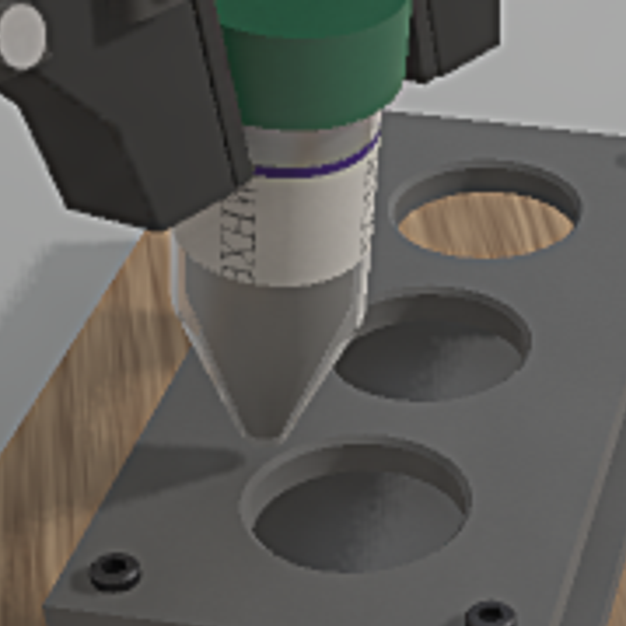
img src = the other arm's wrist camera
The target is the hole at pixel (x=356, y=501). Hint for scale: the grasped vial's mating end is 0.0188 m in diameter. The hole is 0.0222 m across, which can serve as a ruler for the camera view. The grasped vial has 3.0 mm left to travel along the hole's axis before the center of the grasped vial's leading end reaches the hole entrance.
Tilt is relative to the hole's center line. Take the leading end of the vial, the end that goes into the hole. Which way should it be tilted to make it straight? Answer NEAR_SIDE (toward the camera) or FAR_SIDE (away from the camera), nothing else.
NEAR_SIDE
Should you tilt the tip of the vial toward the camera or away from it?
toward
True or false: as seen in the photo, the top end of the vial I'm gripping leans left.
False
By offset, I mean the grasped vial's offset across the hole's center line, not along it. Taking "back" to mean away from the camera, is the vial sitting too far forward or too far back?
too far back
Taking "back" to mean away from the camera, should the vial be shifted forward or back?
forward
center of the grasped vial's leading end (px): (263, 432)
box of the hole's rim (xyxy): [247, 438, 464, 568]
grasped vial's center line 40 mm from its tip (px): (276, 87)
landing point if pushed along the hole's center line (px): (266, 456)
